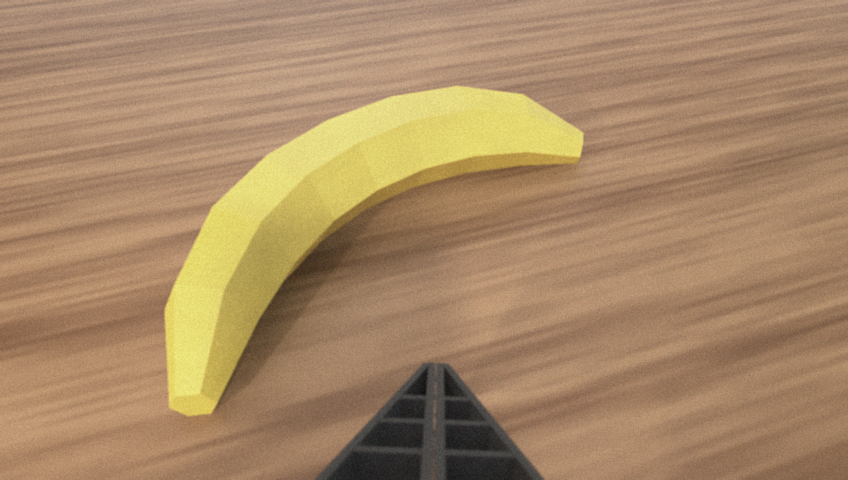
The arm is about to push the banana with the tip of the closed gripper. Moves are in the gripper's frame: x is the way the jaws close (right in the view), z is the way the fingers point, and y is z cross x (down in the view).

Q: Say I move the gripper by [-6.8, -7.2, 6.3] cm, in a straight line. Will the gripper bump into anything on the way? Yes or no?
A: Yes

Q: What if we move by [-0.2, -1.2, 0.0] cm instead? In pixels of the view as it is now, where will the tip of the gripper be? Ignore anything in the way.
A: [427, 344]

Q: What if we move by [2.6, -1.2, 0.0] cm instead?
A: [548, 351]

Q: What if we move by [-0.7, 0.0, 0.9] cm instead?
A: [408, 380]

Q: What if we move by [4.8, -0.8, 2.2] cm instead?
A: [614, 341]

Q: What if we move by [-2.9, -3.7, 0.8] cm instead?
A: [321, 231]
